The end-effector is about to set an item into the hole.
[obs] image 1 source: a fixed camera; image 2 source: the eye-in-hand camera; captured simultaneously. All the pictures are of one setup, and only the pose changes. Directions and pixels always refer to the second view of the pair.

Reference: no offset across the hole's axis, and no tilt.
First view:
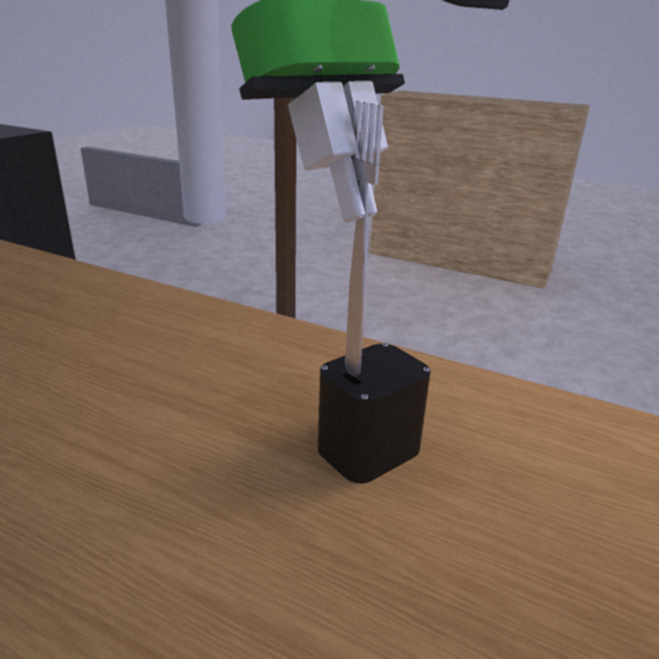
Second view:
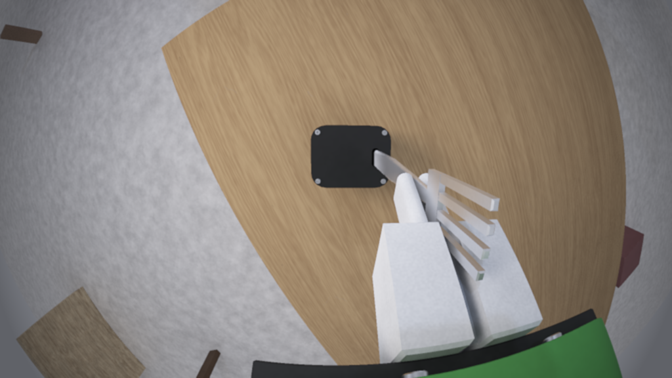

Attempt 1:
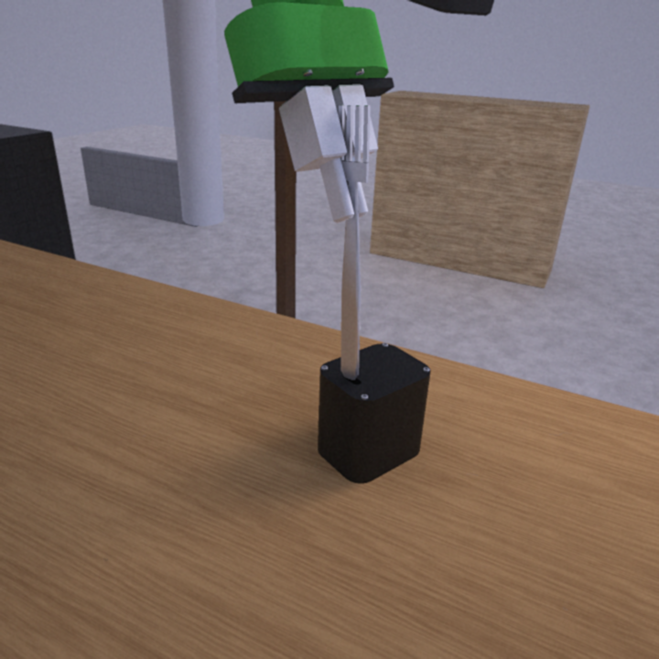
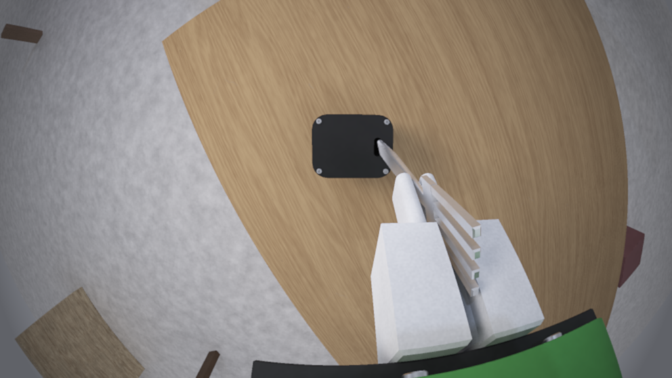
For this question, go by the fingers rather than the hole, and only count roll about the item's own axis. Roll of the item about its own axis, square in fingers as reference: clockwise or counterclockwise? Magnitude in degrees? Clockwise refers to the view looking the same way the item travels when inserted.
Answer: counterclockwise, 14 degrees
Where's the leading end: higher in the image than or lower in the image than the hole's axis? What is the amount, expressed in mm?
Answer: lower, 0.1 mm
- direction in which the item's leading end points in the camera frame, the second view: [0.03, -0.31, 0.95]
